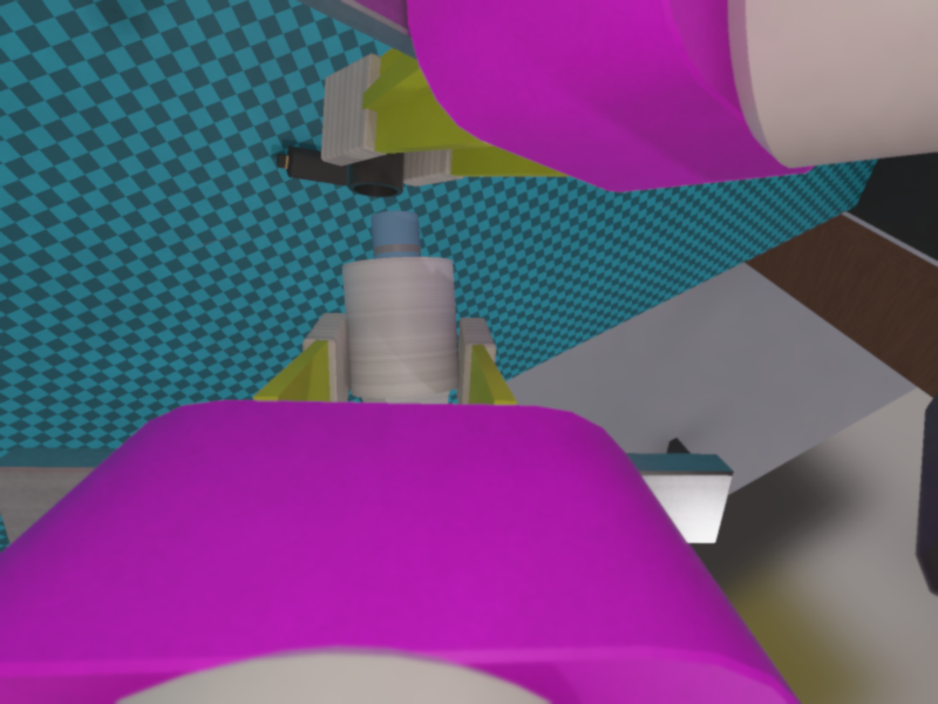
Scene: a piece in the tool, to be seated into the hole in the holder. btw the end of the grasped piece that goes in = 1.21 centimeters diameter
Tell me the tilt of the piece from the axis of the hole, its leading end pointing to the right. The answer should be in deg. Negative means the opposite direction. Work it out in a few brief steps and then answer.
Leading end at [394, 215]
30 mm back along its center line: [402, 332]
If it were straight, that would be at [391, 332]
The difference has a component of 11.0 px to the right
At about 3.88 px/mm, that's 11.0 / 3.88 = 2.8 mm
Its rear end leans asin(2.8 / 30) = 5° that way, so its leading end points to the left
Final answer: -5

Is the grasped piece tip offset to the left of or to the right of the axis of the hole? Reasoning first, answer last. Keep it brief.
Leading end at [394, 215], hole at [375, 190]
Gap along the axis ≈ 10.7 mm
Pushed straight in, it lands at [395, 173]
Its miss has a component of 19.6 px to the right
Scale that way ≈ 3.73 px/mm
Offset = 19.6 / 3.73 = 5.3 mm
Final answer: Right

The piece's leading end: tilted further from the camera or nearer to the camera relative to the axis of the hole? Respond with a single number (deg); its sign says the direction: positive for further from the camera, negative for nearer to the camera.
0

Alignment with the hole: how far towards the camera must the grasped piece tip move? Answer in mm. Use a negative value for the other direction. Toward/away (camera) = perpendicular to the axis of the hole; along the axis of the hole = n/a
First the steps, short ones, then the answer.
Leading end at [394, 215], hole at [375, 190]
Gap along the axis ≈ 10.7 mm
Pushed straight in, it lands at [395, 173]
Its miss has a component of 18.5 px nearer to the camera
Scale that way ≈ 1.04 px/mm
Offset = 18.5 / 1.04 = 17.8 mm
Final answer: -17.8
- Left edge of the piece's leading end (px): [371, 216]
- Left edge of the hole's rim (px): [353, 188]
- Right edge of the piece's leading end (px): [417, 215]
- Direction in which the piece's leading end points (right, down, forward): [-0.06, -1.00, -0.06]
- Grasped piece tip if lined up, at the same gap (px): [374, 227]
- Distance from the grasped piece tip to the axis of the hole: 18.6 mm
